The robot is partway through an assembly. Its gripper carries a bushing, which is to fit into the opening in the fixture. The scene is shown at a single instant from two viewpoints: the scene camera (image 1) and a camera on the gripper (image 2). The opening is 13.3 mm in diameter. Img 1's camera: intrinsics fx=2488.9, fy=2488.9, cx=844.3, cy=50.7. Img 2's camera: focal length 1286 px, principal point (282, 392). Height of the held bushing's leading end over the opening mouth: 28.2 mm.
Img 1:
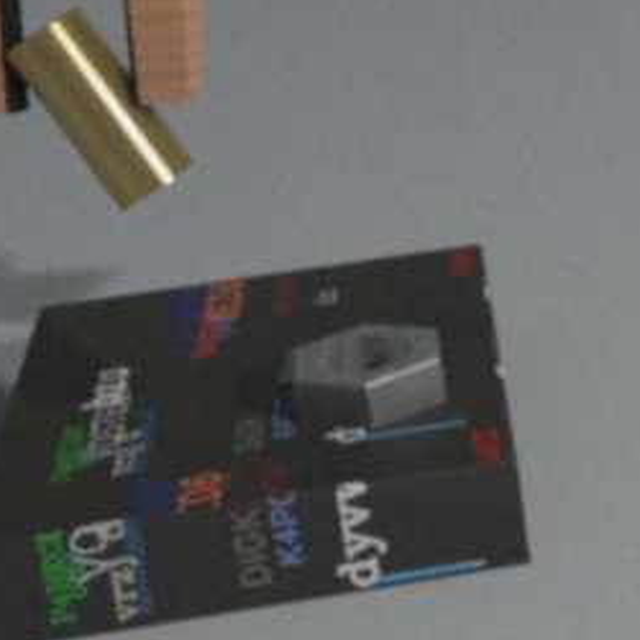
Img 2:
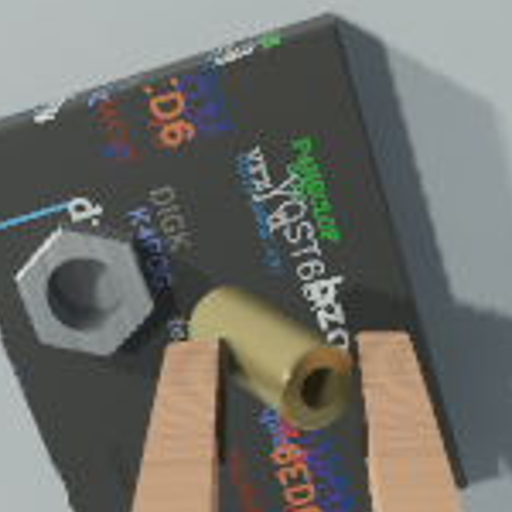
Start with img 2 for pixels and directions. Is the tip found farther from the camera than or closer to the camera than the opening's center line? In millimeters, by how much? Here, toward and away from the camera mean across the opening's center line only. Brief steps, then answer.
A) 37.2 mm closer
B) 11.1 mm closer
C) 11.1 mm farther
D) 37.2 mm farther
Img 2: tip at (225, 324), opening at (84, 295)
Img 1: tip at (158, 186), opening at (365, 353)
Let g be the gap along the axis, d the offset away from img 2's camera, and s the offset to the right in img 2
s ≈ 22.5 mm
In img 2 it looks -3.9 mm out along the axis: 0.34 g + 0.93 d - 0.14 s = -3.9
In img 1 it looks 27.7 mm out along the axis: 0.93 g + 0.3 d + 0.22 s = 27.7
Solving: g = 28.0 mm, d = -11.1 mm
=> B
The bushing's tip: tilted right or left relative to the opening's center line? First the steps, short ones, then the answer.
Tip at (225, 324)
20 mm back along its center line: (294, 370)
If it were straight, that would be at (221, 374)
The difference has a component of 70.6 px right
At about 7.4 px/mm, that's 70.6 / 7.4 = 9.5 mm
Its back end leans asin(9.5 / 20) = 28° that way, so its tip points left
=> Left
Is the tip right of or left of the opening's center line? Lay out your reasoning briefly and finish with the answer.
Tip at (225, 324), opening at (84, 295)
Gap along the axis ≈ 28.2 mm
Pushed straight in, it lands at (230, 269)
Its miss has a component of 134.5 px right
Scale that way ≈ 5.97 px/mm
Offset = 134.5 / 5.97 = 22.5 mm
=> Right
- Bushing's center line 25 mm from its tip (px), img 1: (50, 40)
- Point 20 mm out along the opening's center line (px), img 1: (345, 222)
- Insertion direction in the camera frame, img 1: [0.08, 0.96, 0.28]
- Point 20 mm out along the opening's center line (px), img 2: (68, 335)
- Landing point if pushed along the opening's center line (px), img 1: (189, 371)
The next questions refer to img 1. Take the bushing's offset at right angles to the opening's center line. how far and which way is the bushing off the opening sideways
24.6 mm left
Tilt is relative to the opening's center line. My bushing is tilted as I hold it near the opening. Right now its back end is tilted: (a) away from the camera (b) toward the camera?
a
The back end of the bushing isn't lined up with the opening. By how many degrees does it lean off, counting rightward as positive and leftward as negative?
-26°
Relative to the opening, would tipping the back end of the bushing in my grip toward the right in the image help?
Yes
